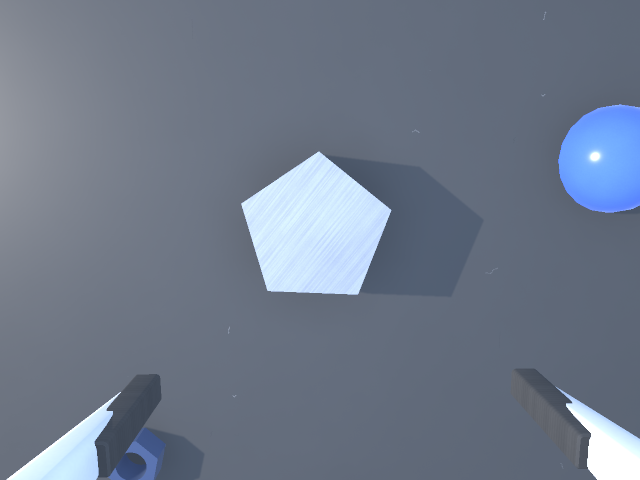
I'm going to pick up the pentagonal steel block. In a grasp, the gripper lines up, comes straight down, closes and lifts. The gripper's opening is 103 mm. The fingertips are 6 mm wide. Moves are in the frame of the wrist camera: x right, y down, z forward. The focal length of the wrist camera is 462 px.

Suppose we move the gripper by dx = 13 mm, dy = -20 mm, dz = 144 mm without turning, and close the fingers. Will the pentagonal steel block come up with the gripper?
No.
